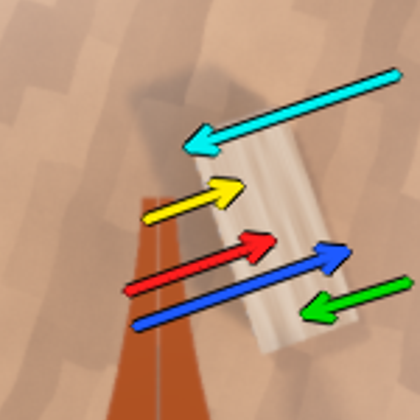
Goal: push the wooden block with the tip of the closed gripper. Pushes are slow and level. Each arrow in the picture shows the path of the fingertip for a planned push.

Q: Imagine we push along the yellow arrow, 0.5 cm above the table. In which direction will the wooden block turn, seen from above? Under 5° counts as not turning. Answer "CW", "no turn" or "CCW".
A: CW
